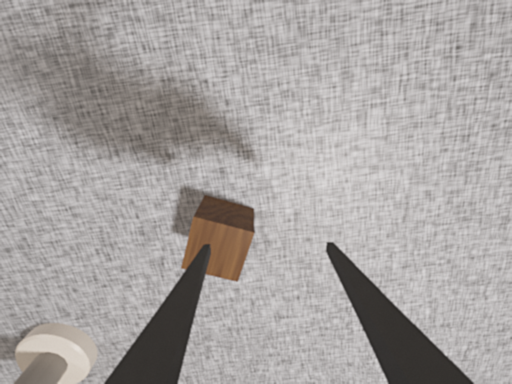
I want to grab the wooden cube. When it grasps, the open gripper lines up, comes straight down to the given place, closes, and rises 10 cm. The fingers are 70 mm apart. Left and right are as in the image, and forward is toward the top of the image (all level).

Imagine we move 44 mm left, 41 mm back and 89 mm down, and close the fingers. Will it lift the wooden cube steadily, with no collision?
Yes

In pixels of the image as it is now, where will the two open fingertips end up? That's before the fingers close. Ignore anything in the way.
[182, 235] and [253, 234]
